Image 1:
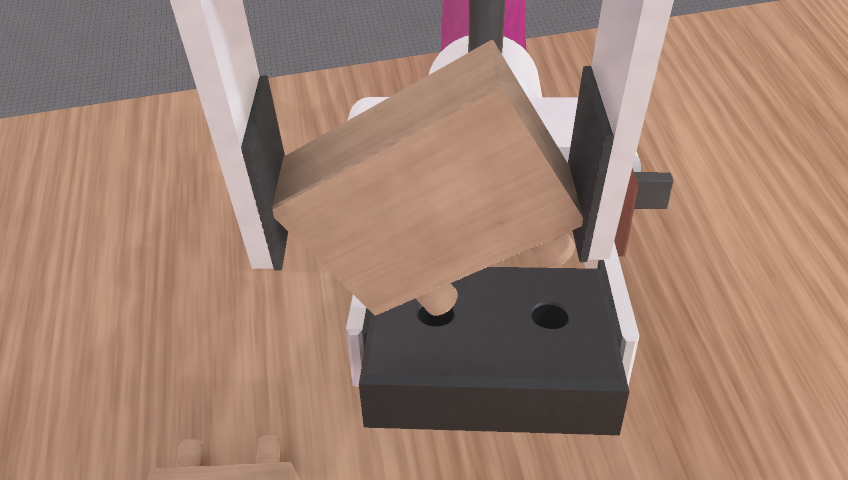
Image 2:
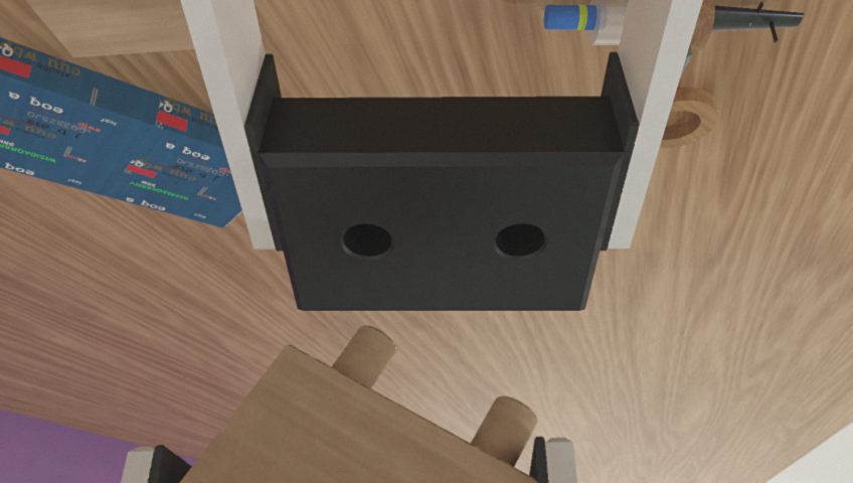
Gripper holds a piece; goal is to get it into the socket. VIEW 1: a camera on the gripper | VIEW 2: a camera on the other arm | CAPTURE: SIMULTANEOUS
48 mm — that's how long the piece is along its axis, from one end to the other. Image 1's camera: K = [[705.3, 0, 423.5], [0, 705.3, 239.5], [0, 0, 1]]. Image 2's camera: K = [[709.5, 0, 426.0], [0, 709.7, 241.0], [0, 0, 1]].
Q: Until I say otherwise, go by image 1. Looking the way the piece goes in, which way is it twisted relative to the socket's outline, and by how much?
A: Counterclockwise, 1.8°
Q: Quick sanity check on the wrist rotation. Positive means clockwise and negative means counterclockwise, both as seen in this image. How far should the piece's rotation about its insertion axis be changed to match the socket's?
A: 1.8°
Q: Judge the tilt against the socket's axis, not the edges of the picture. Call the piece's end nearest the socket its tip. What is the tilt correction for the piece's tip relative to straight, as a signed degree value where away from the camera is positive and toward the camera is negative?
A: -10.3°
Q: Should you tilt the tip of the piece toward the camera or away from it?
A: toward
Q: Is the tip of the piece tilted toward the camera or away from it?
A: away
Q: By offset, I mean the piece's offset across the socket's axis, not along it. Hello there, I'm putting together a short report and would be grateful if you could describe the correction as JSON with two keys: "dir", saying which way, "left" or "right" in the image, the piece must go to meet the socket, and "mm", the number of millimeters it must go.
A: {"dir": "left", "mm": 1.0}
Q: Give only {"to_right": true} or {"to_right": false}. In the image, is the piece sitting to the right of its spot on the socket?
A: {"to_right": true}
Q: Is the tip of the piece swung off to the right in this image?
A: Yes.
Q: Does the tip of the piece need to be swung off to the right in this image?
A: No.
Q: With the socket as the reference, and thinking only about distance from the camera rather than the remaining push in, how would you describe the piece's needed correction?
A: Further from the camera
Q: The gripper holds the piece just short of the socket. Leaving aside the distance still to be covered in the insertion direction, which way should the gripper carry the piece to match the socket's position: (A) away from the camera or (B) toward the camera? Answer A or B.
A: A
